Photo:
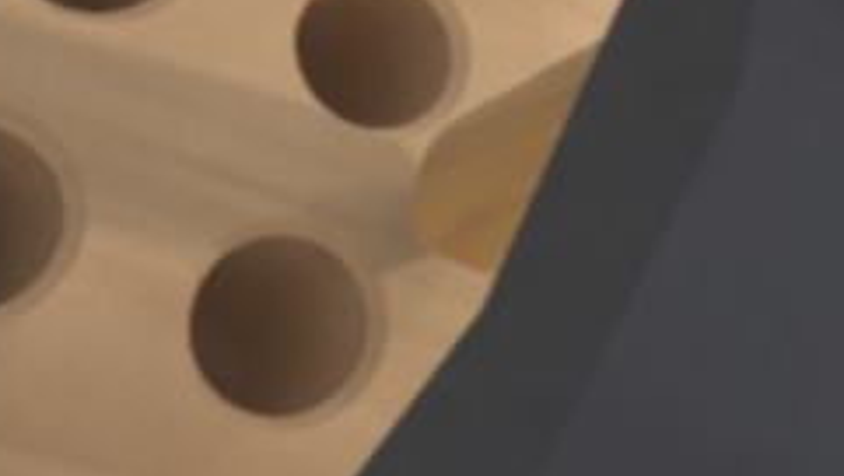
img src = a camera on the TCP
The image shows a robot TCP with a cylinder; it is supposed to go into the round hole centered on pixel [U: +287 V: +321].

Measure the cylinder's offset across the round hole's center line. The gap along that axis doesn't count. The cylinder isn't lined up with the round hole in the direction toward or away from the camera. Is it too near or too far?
Too far

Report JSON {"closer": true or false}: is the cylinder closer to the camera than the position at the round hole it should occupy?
{"closer": false}

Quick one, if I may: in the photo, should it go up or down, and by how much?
Down, 2.4 mm
